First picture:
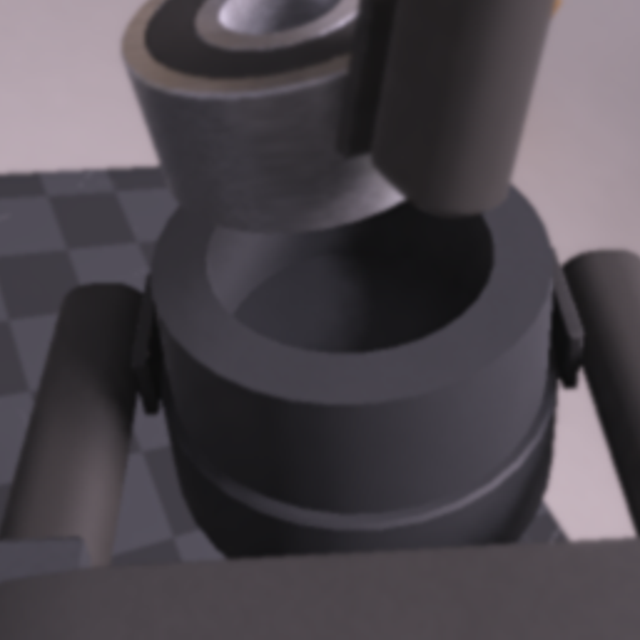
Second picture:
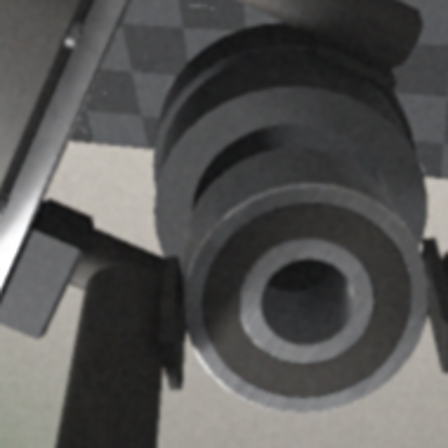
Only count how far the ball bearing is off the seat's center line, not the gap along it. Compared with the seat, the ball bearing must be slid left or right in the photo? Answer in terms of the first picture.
Right
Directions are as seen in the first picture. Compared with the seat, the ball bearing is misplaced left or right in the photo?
Left
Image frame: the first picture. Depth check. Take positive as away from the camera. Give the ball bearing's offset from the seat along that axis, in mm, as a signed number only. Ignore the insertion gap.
-2.5
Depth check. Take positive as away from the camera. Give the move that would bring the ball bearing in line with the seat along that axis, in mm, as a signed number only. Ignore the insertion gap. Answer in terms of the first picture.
+2.5
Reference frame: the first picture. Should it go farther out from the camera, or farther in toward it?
Farther out from the camera, 2.5 mm.
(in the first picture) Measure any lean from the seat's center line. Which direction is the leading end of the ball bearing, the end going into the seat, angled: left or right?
right
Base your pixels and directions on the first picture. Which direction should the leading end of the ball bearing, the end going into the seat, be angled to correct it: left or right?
left
